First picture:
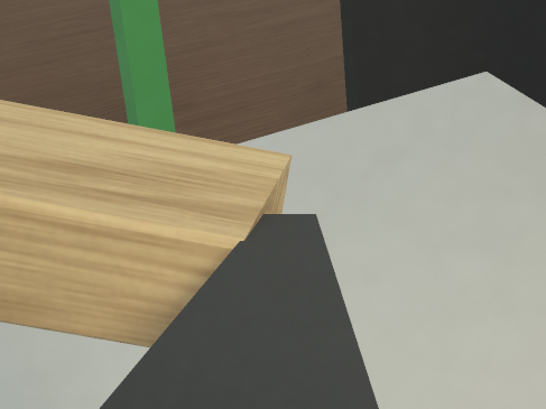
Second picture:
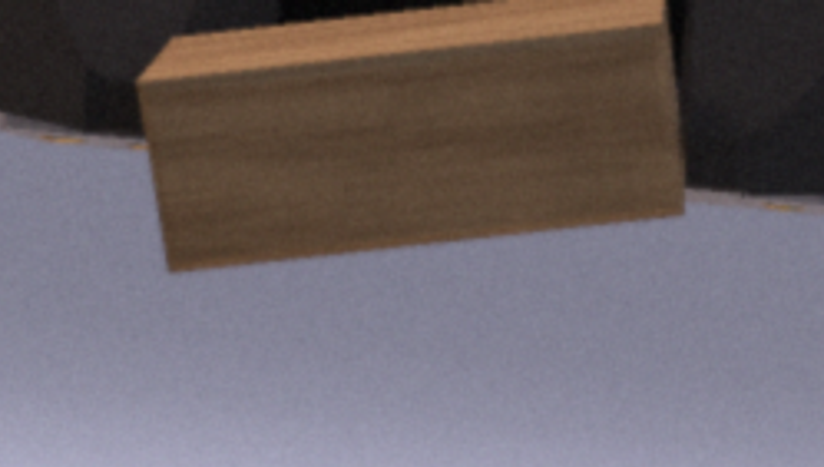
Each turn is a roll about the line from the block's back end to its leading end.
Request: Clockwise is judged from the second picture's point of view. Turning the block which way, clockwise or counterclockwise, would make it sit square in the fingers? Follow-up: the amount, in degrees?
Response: Clockwise, 12°

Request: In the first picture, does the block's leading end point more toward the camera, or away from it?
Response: Away

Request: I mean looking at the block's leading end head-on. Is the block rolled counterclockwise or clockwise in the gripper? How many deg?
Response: Counterclockwise, 12°

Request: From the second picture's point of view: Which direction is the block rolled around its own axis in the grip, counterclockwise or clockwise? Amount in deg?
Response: Counterclockwise, 12°
